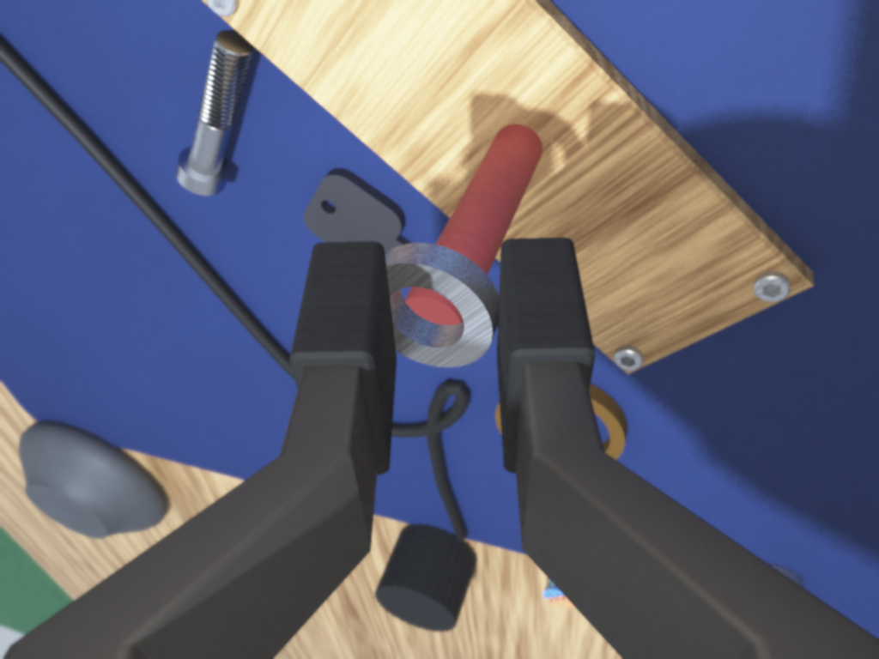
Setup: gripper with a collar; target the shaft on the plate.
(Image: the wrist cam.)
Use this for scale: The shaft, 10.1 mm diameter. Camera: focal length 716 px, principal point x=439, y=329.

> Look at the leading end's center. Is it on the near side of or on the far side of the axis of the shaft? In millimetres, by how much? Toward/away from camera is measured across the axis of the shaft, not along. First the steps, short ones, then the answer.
Leading end at x=437, y=296, shaft at x=430, y=321
Gap along the axis ≈ 6.2 mm
Pushed straight on, it lands at x=451, y=267
Its miss has a component of 57.8 px to the near side
Scale that way ≈ 4.69 px/mm
Offset = 57.8 / 4.69 = 12.3 mm
Answer: Near side, 12.3 mm

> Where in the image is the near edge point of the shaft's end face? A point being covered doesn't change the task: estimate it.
x=440, y=301

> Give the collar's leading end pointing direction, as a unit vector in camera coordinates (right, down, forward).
[0.33, -0.67, 0.66]
